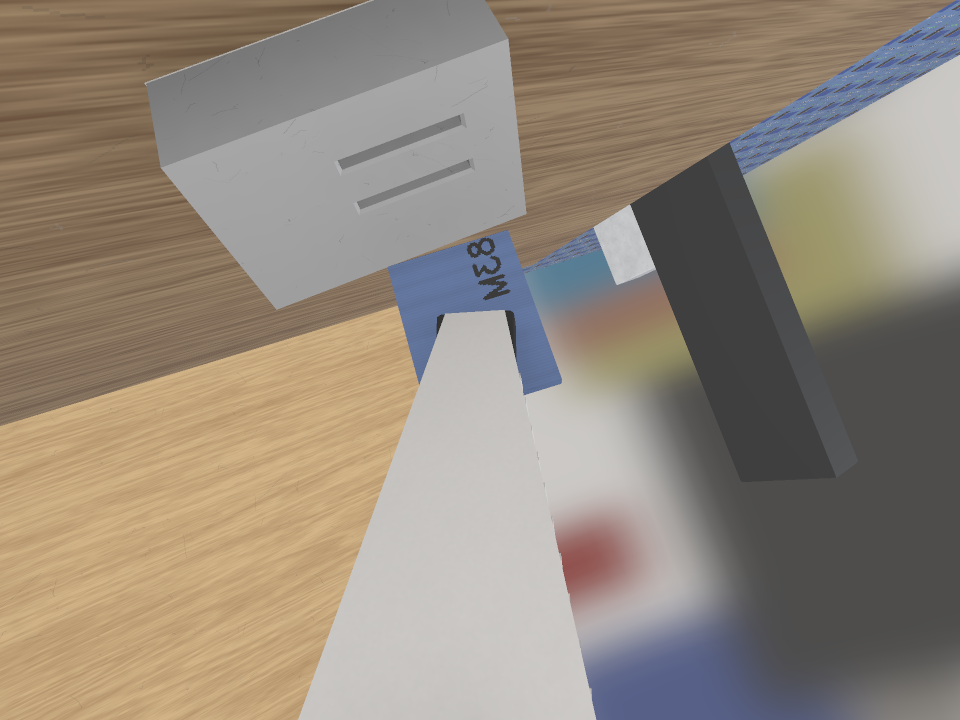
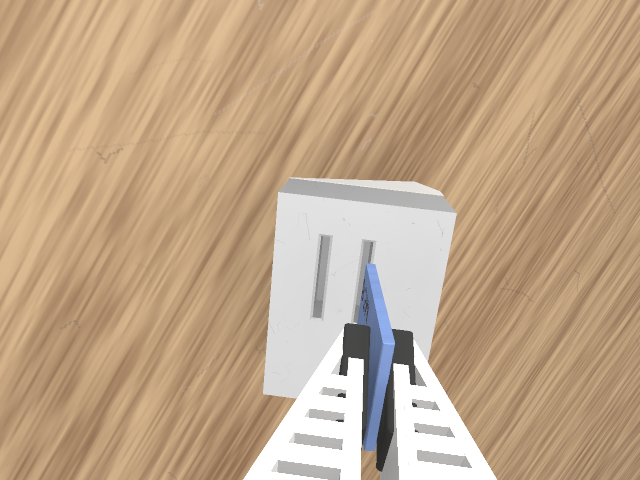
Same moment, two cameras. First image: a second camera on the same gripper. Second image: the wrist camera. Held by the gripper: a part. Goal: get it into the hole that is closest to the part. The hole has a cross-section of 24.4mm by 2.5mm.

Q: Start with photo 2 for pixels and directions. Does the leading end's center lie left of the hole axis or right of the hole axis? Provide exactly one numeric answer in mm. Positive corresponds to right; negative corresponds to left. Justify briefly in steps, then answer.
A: Leading end at [363, 308], hole at [363, 284]
Gap along the axis ≈ 17.9 mm
Pushed straight in, it lands at [363, 280]
Its miss has a component of 0.4 px right
Scale that way ≈ 3.65 px/mm
Offset = 0.4 / 3.65 = 0.1 mm
Answer: +0.1

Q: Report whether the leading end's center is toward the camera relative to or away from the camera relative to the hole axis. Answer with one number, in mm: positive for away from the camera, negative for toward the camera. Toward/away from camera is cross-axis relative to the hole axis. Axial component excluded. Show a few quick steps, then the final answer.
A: Photo 2: leading end at [363, 308], hole at [363, 284]
Photo 1: leading end at [448, 250], hole at [415, 186]
Let g be the gap along the axis, d the offset away from photo 2's camera, and s the offset to the right in photo 2
s ≈ 0.1 mm
In photo 2 it looks 5.8 mm out along the axis: 0.38 g + 0.93 d = 5.8
In photo 1 it looks 13.2 mm out along the axis: 0.73 g + 0.05 d + 0.68 s = 13.2
Solving: g = 18.1 mm, d = -1.1 mm
Answer: -1.1

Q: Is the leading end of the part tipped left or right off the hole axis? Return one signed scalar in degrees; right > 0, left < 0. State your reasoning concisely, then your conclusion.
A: Leading end at [363, 308]
30 mm back along its center line: [377, 392]
If it were straight, that would be at [364, 380]
The difference has a component of 12.9 px right
At about 5.59 px/mm, that's 12.9 / 5.59 = 2.3 mm
Its rear end leans asin(2.3 / 30) = 4° that way, so its leading end points left
Answer: -4

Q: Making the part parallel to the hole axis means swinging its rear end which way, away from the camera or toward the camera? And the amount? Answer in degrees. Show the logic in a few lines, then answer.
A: Leading end at [363, 308]
30 mm back along its center line: [377, 392]
If it were straight, that would be at [364, 380]
The difference has a component of 13.3 px away from the camera
At about 4.83 px/mm, that's 13.3 / 4.83 = 2.8 mm
Its rear end leans asin(2.8 / 30) = 5° that way, so its leading end points toward the camera
Answer: 5° toward
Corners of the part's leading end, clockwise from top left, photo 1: [387, 266], [507, 229], [508, 235], [389, 271]
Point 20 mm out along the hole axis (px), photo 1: [446, 260]
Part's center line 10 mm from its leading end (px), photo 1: [462, 294]
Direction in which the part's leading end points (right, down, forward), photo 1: [-0.28, -0.89, 0.37]
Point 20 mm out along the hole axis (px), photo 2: [363, 316]
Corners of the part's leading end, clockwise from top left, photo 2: [366, 262], [375, 263], [361, 351], [353, 350]
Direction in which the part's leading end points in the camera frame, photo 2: [0.00, -0.38, 0.92]
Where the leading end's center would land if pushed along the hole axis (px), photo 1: [420, 184]

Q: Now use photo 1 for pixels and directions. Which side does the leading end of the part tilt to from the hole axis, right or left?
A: Right

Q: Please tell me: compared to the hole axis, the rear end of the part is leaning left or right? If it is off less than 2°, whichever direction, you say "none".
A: Left
